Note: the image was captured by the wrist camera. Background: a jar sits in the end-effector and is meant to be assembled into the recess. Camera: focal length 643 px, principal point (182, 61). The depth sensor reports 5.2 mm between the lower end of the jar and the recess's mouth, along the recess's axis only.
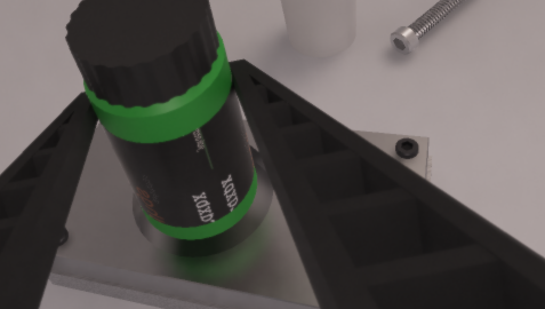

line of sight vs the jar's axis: 37°
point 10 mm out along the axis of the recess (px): (194, 170)
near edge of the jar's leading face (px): (214, 232)
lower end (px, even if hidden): (199, 190)
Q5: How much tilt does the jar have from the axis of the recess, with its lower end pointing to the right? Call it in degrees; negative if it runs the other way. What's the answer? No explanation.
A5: 0
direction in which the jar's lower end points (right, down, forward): [0.23, 0.71, 0.67]
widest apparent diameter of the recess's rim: 144 px
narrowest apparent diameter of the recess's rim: 118 px
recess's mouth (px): (201, 191)
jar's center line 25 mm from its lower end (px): (179, 133)
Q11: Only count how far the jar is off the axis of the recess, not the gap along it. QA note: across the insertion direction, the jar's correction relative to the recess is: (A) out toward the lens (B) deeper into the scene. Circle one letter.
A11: B
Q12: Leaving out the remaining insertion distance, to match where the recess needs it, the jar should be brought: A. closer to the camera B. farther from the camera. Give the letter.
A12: B
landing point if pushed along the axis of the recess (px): (203, 200)
